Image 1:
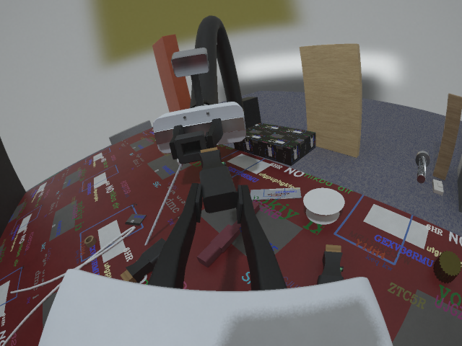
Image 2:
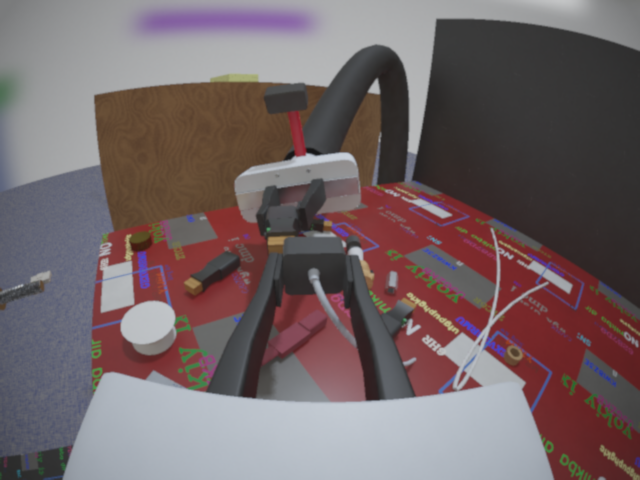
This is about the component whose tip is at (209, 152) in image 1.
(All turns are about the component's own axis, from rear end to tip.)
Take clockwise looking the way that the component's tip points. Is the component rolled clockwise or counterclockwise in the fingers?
Counterclockwise
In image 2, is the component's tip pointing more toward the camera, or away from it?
Toward
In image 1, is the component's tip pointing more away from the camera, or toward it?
Away
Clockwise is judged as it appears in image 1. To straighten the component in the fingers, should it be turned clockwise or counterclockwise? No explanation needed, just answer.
Clockwise
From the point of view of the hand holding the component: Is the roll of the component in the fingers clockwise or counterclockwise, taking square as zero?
Counterclockwise
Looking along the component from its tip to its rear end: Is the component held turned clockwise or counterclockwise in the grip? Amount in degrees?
9 degrees clockwise
